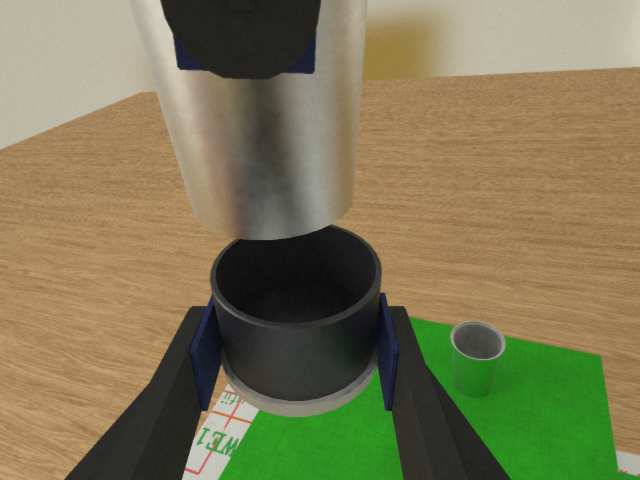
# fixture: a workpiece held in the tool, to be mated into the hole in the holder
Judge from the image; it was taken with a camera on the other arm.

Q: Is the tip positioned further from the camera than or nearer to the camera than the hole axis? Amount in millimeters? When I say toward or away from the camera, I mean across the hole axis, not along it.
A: further, 2.9 mm
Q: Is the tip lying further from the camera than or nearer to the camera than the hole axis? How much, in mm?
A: further, 2.9 mm
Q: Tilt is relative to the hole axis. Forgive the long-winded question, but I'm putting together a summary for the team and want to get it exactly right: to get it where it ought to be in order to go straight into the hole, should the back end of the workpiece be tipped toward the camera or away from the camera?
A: Toward
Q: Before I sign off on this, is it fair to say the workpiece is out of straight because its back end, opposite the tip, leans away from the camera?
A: Yes
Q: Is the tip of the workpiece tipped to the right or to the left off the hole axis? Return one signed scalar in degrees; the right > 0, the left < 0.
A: 1
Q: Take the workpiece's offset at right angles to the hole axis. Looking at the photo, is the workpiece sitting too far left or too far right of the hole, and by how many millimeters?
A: Too far left, 4.0 mm
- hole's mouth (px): (296, 264)
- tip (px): (274, 197)
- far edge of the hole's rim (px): (292, 223)
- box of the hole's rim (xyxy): [216, 222, 375, 322]
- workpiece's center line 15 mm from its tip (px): (267, 131)
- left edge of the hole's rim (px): (216, 270)
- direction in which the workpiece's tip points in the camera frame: [0.04, 0.84, 0.54]
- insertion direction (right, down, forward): [0.01, 0.83, 0.56]
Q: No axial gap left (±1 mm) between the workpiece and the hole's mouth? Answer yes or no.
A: no
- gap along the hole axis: 17.2 mm
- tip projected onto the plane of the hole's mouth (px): (279, 258)
